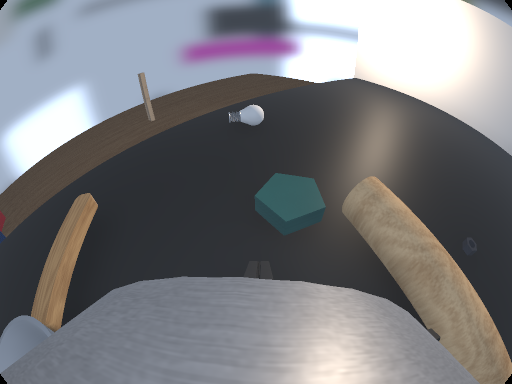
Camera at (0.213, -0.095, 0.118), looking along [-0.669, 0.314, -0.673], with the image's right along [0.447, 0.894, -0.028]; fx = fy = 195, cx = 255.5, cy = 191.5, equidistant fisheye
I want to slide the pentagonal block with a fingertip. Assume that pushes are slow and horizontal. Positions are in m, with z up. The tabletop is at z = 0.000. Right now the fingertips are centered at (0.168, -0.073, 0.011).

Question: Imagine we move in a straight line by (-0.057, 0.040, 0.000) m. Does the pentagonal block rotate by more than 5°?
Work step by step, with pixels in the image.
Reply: The push goes from (259, 268) to (270, 190).
In the image, it goes mostly up.
The center of mass is at (290, 201).
The push's line passes left of the center of mass.
Pushing up, left of the center of mass, turns it clockwise.
Answer: Yes.

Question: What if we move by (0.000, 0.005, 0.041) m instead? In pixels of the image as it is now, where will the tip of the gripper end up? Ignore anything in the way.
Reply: (267, 224)
